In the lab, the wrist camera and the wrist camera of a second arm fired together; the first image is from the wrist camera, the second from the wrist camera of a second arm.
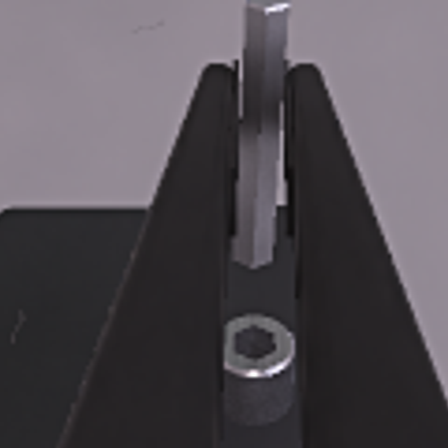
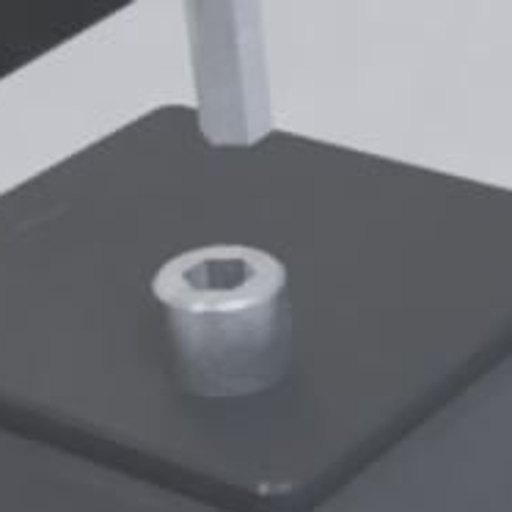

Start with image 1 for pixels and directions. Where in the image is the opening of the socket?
(254, 342)
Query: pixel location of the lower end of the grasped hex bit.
(252, 254)
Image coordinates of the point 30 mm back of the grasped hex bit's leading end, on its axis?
(265, 26)
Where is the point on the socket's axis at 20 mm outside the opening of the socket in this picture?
(258, 193)
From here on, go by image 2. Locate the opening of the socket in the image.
(218, 274)
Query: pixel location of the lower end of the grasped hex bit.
(237, 133)
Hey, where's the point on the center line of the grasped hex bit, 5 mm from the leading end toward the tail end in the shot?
(229, 65)
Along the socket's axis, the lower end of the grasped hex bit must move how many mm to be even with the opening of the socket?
9.0 mm
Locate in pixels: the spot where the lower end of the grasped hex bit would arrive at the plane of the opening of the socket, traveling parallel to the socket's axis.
(249, 251)
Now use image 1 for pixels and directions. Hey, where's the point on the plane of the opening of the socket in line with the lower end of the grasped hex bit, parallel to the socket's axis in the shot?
(251, 318)
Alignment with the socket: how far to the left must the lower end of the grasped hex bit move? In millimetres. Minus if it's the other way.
-0.4
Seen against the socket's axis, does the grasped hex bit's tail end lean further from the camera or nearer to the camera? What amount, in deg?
nearer, 3°
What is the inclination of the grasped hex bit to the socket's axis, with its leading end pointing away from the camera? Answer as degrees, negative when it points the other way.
3
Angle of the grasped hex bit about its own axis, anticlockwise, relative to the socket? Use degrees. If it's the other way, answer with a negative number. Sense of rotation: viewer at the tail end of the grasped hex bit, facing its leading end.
-3
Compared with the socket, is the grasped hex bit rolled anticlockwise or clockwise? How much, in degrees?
clockwise, 3°
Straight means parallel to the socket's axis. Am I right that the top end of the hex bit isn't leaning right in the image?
No
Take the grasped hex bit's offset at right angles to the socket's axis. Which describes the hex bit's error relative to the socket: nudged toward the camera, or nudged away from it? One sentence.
It's nudged away from the camera.
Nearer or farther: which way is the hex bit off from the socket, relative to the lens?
Farther
